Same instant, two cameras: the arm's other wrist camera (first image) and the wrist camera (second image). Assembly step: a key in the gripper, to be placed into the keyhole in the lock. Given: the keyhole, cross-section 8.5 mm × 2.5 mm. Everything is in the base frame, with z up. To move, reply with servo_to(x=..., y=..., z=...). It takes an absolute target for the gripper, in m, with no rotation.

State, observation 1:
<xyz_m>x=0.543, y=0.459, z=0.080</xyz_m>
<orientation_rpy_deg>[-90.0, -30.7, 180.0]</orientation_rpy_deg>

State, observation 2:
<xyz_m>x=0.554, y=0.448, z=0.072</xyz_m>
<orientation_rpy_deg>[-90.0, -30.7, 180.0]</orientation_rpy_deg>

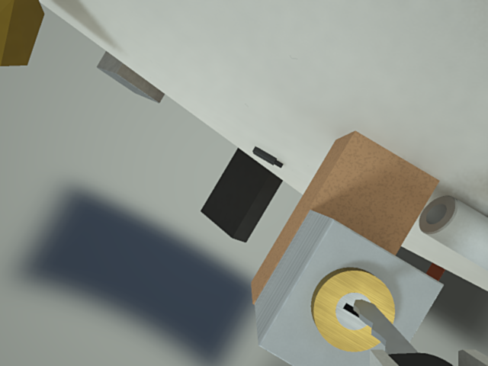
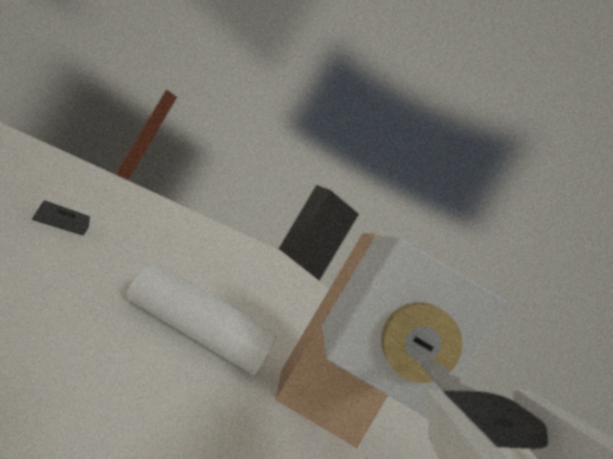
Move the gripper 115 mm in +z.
servo_to(x=0.554, y=0.448, z=0.187)
